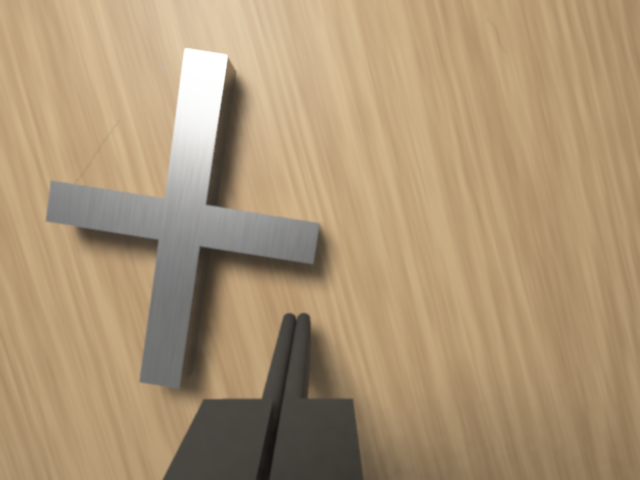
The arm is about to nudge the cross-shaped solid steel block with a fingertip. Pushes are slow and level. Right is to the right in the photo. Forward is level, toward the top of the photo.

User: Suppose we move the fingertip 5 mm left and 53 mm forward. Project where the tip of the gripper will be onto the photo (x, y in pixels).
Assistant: (284, 190)

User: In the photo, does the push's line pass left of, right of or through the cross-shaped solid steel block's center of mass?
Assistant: Right of it

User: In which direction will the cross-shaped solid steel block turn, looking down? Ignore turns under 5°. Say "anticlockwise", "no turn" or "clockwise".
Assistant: anticlockwise
